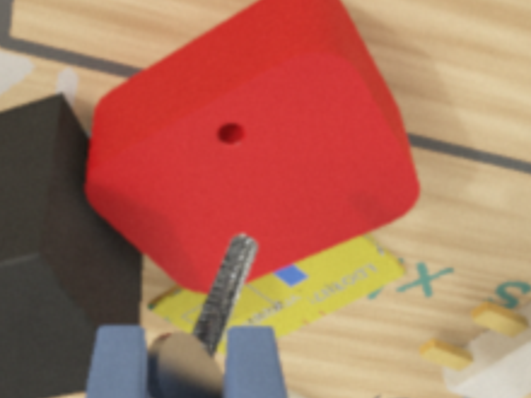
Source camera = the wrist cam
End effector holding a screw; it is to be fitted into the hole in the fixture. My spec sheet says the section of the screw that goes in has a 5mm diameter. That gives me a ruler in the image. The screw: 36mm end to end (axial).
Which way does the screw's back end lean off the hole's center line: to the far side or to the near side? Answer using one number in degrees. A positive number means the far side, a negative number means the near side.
-3
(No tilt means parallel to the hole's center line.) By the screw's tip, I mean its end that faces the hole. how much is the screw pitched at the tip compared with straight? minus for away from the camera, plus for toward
-3°
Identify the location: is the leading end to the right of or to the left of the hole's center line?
right
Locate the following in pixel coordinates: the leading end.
[244, 244]
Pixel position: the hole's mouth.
[231, 134]
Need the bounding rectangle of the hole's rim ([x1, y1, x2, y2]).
[217, 123, 244, 145]
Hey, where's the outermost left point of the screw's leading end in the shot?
[231, 241]
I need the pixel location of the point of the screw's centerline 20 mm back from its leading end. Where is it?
[208, 332]
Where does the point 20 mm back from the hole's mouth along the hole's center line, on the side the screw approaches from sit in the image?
[235, 208]
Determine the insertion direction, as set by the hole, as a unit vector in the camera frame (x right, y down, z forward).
[-0.01, -0.82, 0.58]
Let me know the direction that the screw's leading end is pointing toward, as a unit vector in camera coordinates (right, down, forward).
[0.33, -0.77, 0.56]
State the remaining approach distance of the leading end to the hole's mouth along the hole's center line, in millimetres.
28.7 mm
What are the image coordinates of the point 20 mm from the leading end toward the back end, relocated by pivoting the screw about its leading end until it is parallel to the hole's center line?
[251, 338]
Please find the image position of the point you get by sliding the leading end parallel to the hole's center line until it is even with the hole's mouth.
[237, 134]
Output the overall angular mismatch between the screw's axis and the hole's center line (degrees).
20
